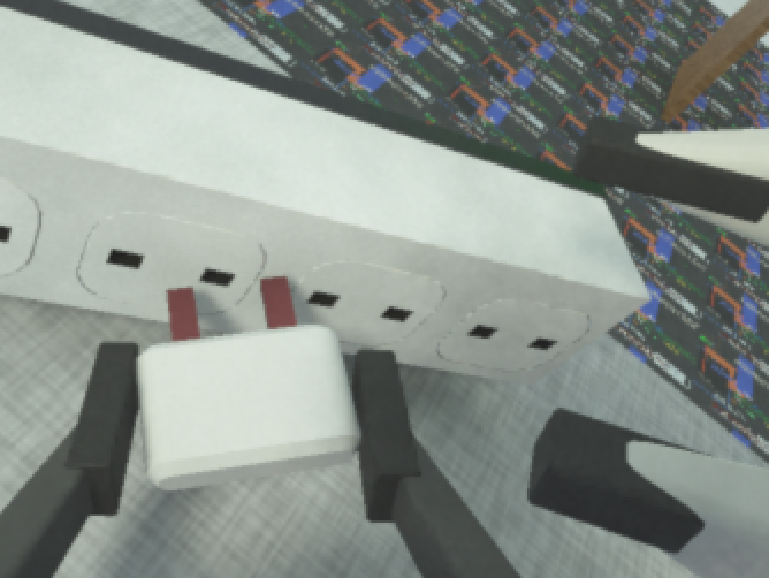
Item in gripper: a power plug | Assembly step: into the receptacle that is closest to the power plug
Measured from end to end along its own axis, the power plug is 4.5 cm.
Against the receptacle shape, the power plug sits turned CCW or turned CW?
CCW
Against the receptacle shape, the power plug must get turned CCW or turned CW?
CW
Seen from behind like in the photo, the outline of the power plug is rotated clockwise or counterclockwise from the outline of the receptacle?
counterclockwise
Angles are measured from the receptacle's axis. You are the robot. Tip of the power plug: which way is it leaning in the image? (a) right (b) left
b
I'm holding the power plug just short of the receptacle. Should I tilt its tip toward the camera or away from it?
Away from the camera.
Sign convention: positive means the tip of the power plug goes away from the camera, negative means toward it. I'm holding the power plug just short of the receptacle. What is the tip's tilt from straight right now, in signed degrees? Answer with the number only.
-5.0
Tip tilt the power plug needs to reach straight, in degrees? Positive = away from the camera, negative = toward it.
+5.0°
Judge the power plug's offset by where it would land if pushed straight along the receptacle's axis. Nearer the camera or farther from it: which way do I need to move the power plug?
Nearer the camera.
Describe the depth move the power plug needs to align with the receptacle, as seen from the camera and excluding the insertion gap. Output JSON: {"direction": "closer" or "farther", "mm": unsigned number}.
{"direction": "closer", "mm": 4.4}
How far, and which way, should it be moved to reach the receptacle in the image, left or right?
12.4 mm left
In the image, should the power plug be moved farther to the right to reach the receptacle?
No
